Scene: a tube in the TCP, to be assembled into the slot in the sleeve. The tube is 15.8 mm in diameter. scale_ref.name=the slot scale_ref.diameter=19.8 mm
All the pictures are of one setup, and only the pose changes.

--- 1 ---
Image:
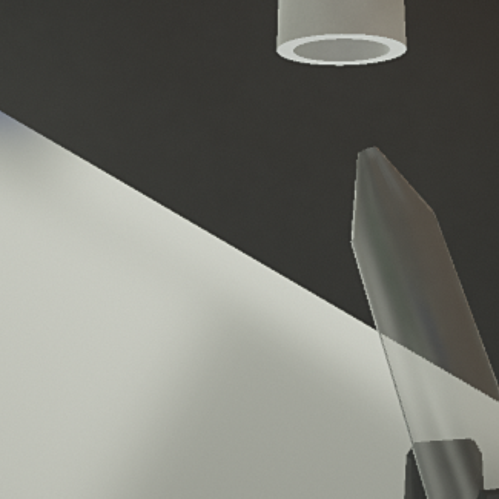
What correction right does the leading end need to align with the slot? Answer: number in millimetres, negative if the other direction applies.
-4.7
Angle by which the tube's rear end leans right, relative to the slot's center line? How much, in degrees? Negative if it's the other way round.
17
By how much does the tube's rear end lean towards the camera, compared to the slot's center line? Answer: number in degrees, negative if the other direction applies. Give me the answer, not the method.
10
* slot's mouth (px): (341, 50)

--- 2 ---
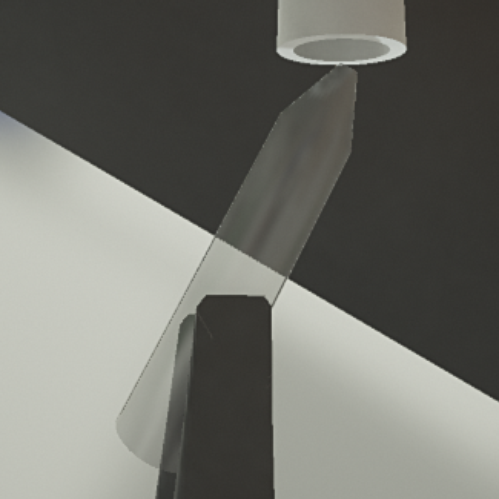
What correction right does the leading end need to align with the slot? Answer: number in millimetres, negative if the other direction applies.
-1.4
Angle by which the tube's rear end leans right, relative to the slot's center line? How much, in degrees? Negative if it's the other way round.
-28
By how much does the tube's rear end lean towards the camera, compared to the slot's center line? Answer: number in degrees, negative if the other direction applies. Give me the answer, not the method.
-6
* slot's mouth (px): (341, 50)

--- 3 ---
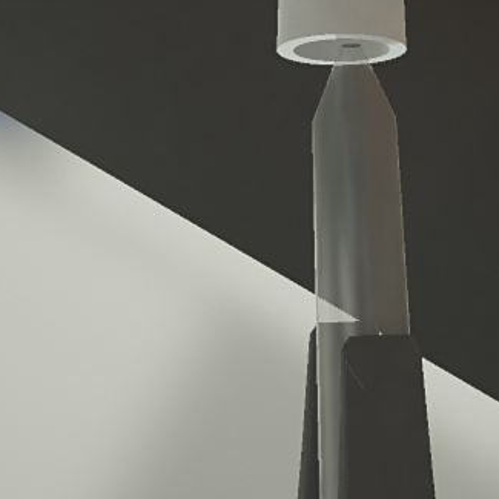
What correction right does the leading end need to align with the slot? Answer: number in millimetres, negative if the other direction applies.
-1.9
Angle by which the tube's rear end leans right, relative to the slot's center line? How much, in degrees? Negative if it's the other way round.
1
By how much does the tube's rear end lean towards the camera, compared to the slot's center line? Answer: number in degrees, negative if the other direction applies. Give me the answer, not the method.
-2
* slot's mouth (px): (341, 50)

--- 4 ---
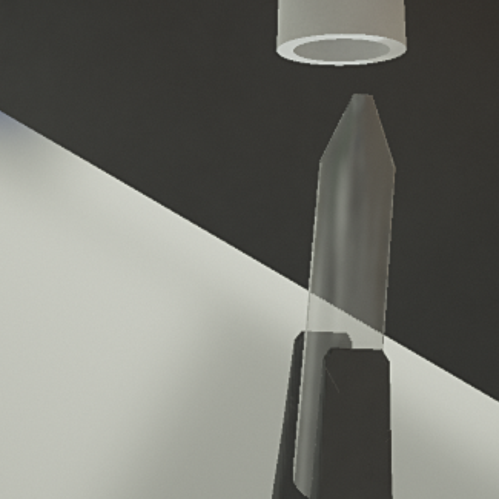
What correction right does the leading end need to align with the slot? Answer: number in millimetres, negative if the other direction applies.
-4.2
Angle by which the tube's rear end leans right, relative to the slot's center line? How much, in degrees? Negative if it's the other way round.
-6
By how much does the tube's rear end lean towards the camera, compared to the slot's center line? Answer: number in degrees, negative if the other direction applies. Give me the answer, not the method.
-13
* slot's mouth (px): (341, 50)
